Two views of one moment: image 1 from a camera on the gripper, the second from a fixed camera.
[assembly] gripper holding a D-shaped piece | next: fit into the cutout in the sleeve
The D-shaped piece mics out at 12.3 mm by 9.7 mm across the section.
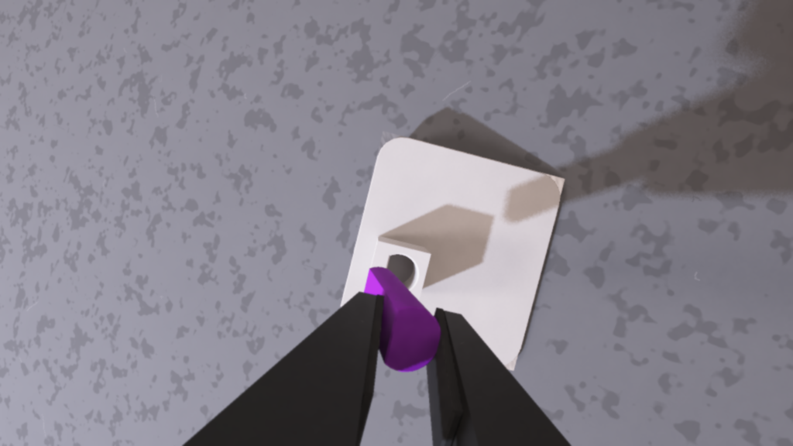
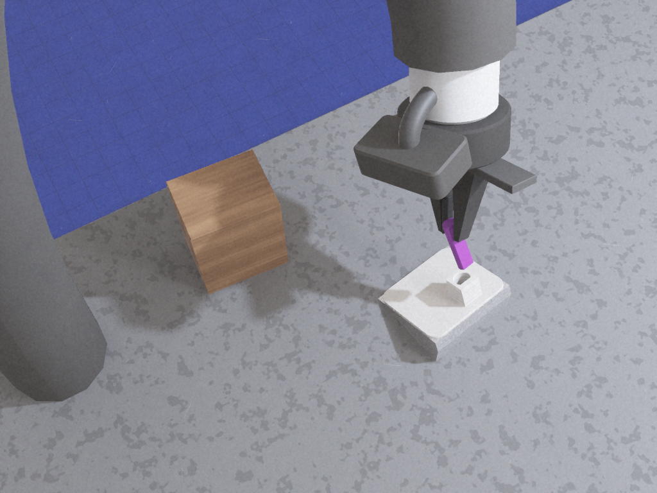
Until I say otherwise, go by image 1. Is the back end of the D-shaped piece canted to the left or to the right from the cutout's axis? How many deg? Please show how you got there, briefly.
Tip at (377, 287)
30 mm back along its center line: (397, 320)
If it were straight, that would be at (375, 319)
The difference has a component of 22.2 px to the right
At about 4.81 px/mm, that's 22.2 / 4.81 = 4.6 mm
Its back end leans asin(4.6 / 30) = 9° that way, so its tip points to the left
Final answer: 9 degrees right
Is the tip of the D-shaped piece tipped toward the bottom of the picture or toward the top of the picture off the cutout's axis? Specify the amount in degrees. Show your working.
Tip at (377, 287)
30 mm back along its center line: (397, 320)
If it were straight, that would be at (375, 319)
The difference has a component of 2.2 px toward the bottom of the picture
At about 4.74 px/mm, that's 2.2 / 4.74 = 0.5 mm
Its back end leans asin(0.5 / 30) = 1° that way, so its tip points toward the top of the picture
Final answer: 1 degree up
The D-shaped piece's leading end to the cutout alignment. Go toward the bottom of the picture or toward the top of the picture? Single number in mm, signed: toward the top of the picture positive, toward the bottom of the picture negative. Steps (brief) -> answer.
Tip at (377, 287), cutout at (397, 274)
Gap along the axis ≈ 16.8 mm
Pushed straight in, it lands at (377, 276)
Its miss has a component of 2.2 px toward the bottom of the picture
Scale that way ≈ 3.03 px/mm
Offset = 2.2 / 3.03 = 0.7 mm
Final answer: 0.7
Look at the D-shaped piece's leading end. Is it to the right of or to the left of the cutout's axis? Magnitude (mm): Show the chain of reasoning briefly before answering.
Tip at (377, 287), cutout at (397, 274)
Gap along the axis ≈ 16.8 mm
Pushed straight in, it lands at (377, 276)
Its miss has a component of 20.1 px to the left
Scale that way ≈ 3.05 px/mm
Offset = 20.1 / 3.05 = 6.6 mm
Final answer: 6.6 mm left
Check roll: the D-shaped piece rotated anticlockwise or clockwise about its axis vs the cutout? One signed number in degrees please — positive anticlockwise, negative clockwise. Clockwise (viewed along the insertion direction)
1
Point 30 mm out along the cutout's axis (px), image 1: (402, 296)
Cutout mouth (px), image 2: (461, 278)
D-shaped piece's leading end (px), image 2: (465, 264)
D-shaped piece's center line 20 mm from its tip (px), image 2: (458, 244)
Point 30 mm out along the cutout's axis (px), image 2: (455, 250)
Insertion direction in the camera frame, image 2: [0.27, 0.72, 0.64]
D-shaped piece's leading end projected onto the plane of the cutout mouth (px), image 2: (469, 280)
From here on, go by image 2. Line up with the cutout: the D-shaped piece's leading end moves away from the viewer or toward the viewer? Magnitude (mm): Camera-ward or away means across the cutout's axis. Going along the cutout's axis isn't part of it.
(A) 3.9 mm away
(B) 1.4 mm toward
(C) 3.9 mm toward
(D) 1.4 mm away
A
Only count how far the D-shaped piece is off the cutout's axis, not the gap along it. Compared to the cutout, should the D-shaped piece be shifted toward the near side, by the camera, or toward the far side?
Toward the far side, 3.9 mm.
